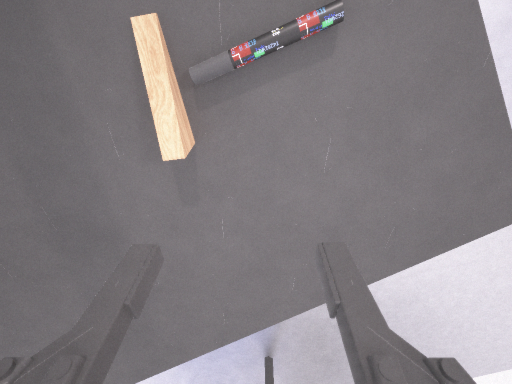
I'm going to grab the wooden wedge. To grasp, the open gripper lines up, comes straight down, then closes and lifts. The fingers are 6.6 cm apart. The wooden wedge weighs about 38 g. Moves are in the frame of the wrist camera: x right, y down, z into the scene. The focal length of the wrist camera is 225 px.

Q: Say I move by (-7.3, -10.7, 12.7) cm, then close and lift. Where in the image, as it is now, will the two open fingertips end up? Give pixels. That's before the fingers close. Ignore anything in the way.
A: (142, 110) and (208, 109)

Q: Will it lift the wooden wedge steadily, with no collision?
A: Yes.
